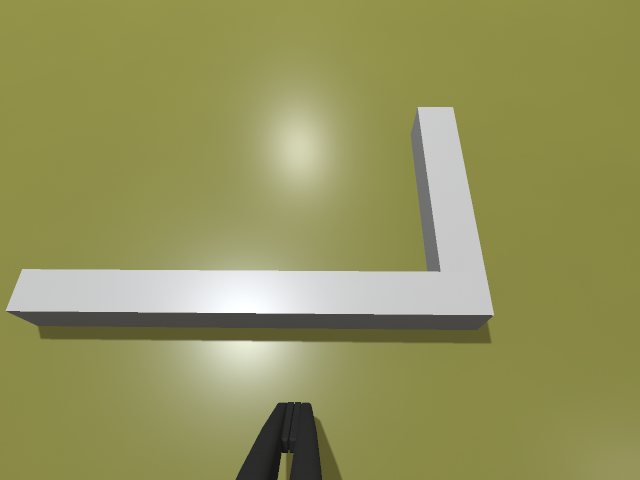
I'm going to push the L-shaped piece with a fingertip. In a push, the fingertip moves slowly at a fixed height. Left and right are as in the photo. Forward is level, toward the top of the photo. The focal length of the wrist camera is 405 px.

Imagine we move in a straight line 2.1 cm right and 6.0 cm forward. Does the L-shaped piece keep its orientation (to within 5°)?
No.

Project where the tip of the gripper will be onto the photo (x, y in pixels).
[355, 236]

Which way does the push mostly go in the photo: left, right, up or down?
up

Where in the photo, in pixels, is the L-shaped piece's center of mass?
[320, 261]
